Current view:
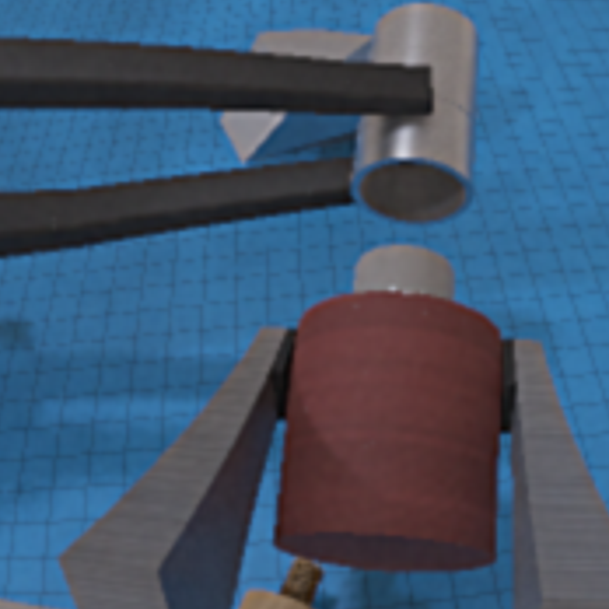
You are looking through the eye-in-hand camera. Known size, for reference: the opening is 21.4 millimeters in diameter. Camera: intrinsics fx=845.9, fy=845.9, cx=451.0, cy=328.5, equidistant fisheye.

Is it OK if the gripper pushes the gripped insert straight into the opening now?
Yes. It's lined up and straight, so guide it straight in.
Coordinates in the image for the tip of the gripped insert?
(405, 269)
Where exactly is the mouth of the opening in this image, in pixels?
(412, 193)
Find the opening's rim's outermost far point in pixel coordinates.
(409, 221)
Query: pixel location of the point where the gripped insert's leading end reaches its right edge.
(452, 273)
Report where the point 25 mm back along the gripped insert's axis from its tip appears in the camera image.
(395, 394)
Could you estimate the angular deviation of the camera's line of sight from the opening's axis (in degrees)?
56.0
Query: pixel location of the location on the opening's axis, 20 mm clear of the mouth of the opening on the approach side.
(404, 282)
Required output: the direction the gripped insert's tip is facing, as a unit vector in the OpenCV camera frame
[0.05, -0.91, 0.42]
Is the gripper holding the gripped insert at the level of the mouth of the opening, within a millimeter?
No
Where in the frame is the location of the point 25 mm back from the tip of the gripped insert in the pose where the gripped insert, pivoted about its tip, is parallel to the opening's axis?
(395, 394)
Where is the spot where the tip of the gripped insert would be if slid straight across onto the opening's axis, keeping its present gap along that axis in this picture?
(405, 269)
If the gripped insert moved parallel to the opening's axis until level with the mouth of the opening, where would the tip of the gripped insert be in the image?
(412, 193)
